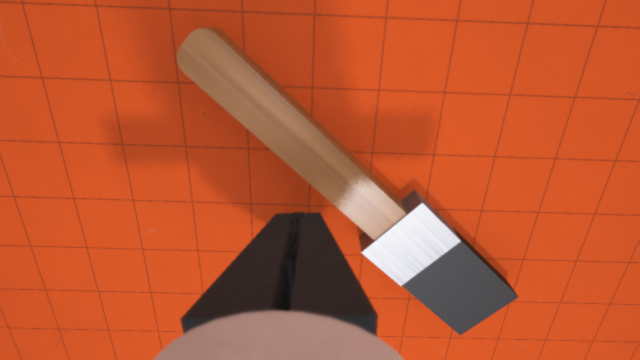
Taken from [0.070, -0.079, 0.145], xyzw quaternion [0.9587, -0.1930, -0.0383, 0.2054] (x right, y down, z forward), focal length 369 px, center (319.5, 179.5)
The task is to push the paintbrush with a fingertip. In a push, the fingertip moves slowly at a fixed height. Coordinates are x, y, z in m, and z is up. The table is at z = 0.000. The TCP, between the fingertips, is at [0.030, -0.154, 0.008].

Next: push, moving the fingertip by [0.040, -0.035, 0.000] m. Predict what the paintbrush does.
It slides, and turns counterclockwise by about 10° (seen from above).

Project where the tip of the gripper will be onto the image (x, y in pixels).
[410, 261]

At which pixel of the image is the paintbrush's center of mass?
[380, 213]

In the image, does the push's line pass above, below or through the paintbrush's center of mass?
Below it
